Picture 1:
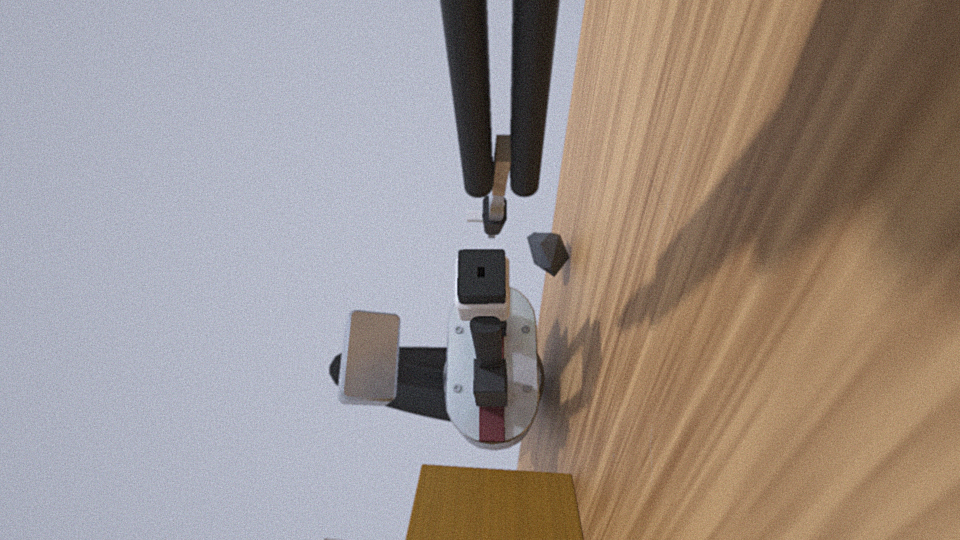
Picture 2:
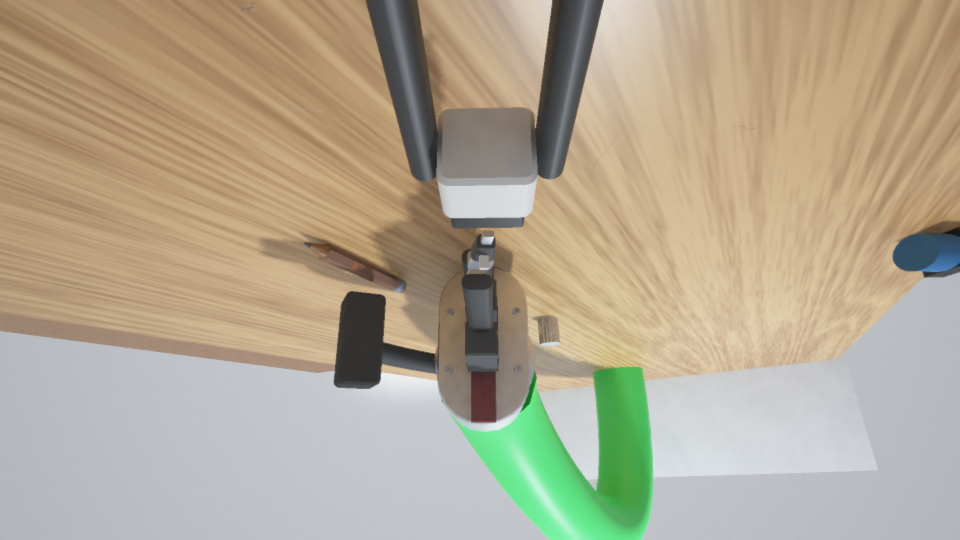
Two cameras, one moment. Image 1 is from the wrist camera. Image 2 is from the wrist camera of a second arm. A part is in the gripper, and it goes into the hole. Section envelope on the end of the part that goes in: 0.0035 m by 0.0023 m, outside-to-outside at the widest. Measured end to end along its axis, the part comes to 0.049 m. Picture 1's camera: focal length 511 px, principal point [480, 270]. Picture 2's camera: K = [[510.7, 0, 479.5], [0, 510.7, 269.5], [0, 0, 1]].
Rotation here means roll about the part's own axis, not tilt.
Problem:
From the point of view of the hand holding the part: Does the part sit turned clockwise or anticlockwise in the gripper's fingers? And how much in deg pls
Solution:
0°
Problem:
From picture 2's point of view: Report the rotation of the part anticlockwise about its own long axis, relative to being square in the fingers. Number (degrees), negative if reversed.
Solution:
0
